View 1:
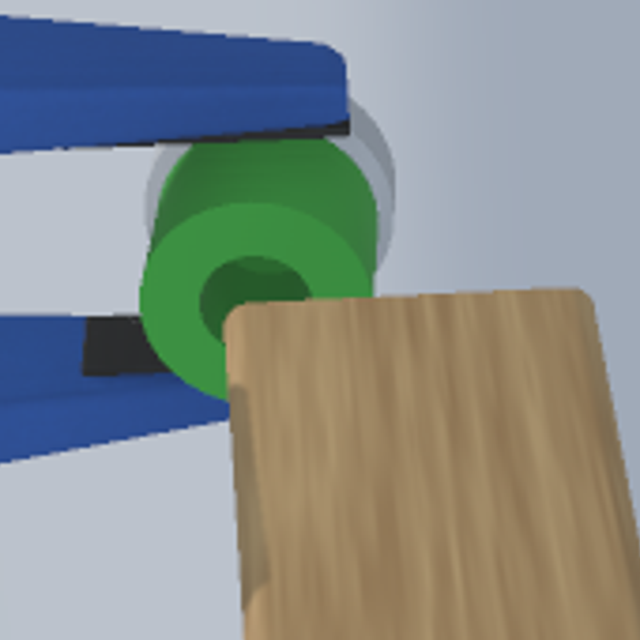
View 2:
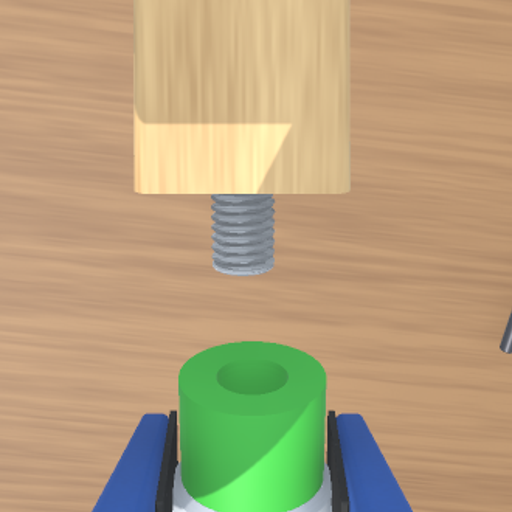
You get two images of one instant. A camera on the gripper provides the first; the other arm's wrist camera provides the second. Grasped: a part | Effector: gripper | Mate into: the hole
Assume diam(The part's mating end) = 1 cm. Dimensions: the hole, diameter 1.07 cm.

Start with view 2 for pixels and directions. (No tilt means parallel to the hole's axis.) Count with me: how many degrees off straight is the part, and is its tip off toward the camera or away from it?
5 degrees, toward the camera.

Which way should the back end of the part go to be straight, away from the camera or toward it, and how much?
Toward the camera, 5 degrees.

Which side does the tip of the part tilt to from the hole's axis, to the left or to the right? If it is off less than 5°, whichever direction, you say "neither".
neither

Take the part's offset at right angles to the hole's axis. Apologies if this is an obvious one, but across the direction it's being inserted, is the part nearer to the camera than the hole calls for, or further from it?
further

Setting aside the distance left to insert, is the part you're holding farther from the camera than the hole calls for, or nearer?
Farther
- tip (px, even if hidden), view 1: (401, 355)
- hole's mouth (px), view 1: (256, 306)
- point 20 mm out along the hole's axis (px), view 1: (240, 420)
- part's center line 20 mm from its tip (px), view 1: (417, 479)
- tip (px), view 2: (243, 266)
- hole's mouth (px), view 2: (252, 376)
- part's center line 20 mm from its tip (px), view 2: (242, 140)
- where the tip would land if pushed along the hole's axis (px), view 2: (243, 332)
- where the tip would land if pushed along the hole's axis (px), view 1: (404, 291)
